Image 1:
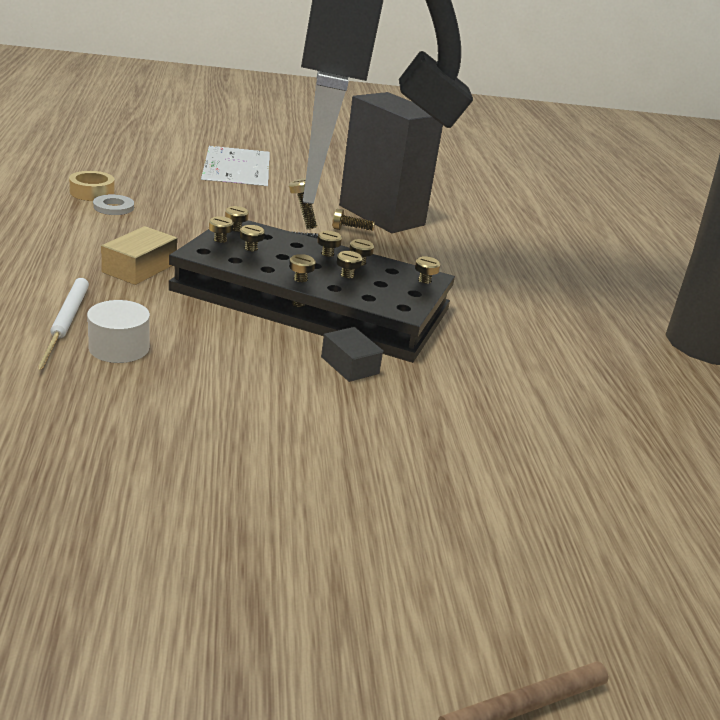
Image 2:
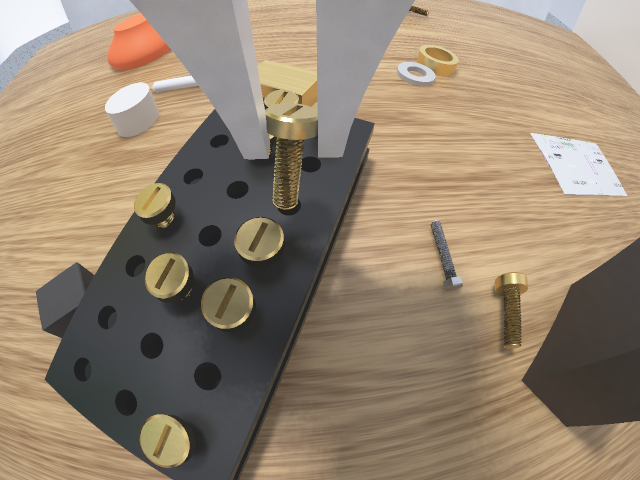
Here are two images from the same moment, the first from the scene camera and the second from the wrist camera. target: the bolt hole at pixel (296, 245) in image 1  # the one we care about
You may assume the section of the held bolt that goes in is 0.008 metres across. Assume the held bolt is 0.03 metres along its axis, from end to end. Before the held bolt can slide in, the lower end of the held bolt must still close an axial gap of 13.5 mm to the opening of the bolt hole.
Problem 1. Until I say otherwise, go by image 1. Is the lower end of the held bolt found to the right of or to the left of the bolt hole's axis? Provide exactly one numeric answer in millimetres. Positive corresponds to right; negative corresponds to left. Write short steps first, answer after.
Bottom at (311, 227), bolt hole at (296, 245)
Gap along the axis ≈ 13.5 mm
Pushed straight in, it lands at (309, 246)
Its miss has a component of 13.1 px right
Scale that way ≈ 1.55 px/mm
Offset = 13.1 / 1.55 = 8.5 mm
Final answer: 8.5
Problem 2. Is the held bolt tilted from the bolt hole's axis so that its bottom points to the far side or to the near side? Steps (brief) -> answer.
If it were straight, the held bolt would be seen about 67° from end-on
It's seen about 75° from end-on
Its back end leans 75 - 67 = 8° to the far side, so its bottom points to the near side
Final answer: near side
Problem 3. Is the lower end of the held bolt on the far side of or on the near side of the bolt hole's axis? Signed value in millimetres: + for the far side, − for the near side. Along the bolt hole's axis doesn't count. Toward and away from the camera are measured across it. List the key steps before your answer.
Image 1: bottom at (311, 227), bolt hole at (296, 245)
Image 2: bottom at (284, 202), bolt hole at (289, 205)
Let g be the gap along the axis, d the offset away from image 1's camera, and s the offset to the right in image 1
s ≈ 8.4 mm
In image 1 it looks 12.2 mm out along the axis: 0.91 g + 0.4 d = 12.2
In image 2 it looks -1.2 mm across the axis (right is positive): 0.99 d - 0.12 s = -1.2
Solving: g = 13.5 mm, d = -0.2 mm
Final answer: -0.2
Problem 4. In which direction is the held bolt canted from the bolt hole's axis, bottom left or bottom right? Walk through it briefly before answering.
Bottom at (311, 227)
30 mm back along its center line: (300, 181)
If it were straight, that would be at (316, 182)
The difference has a component of 16.6 px left
At about 1.61 px/mm, that's 16.6 / 1.61 = 10.3 mm
Its back end leans asin(10.3 / 30) = 20° that way, so its bottom points right
Final answer: right
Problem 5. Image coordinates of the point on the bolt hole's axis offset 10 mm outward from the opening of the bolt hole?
(298, 230)
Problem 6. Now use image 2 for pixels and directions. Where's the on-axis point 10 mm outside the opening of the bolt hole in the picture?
(287, 188)
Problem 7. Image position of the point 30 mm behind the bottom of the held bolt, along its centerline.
(293, 111)
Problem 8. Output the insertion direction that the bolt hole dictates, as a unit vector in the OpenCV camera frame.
[-0.01, 0.49, 0.87]
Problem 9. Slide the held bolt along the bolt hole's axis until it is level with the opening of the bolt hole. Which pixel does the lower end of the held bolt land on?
(287, 225)
